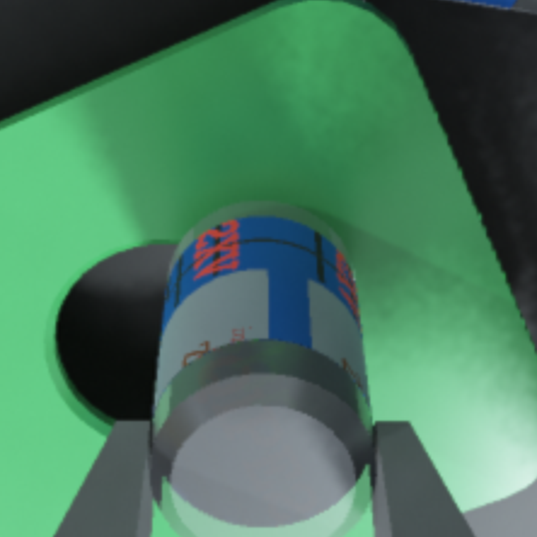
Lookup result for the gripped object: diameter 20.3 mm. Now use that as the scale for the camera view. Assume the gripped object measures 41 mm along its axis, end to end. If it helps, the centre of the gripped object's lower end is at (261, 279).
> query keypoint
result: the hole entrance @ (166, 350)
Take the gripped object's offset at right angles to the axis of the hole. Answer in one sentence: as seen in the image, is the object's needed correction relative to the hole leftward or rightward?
Its needed correction is leftward.
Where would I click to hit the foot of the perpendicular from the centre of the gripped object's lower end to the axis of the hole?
(166, 352)
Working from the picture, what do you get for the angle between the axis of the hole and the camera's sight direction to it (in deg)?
30
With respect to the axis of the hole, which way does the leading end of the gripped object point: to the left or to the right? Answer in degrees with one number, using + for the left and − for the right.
1
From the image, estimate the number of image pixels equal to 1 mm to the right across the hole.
8.9
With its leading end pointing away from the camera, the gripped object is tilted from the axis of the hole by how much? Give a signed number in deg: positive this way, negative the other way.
1
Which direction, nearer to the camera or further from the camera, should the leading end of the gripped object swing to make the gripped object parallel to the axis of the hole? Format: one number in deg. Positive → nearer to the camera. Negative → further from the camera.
1
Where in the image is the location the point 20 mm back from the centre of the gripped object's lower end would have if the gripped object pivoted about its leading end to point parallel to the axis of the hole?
(258, 372)
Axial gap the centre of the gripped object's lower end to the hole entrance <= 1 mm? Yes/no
yes
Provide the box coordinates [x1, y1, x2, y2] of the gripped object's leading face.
[186, 210, 335, 344]
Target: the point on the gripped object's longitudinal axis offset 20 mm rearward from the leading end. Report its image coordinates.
(262, 368)
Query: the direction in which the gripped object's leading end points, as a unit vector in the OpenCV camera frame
[0.00, -0.51, 0.86]
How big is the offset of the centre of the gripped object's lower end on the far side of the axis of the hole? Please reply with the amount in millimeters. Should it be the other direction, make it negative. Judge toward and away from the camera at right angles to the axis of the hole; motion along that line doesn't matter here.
-10.1
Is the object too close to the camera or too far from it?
Too close
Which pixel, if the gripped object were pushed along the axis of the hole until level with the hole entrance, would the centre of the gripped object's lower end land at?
(261, 277)
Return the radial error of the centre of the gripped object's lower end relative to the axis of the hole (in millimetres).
14.1
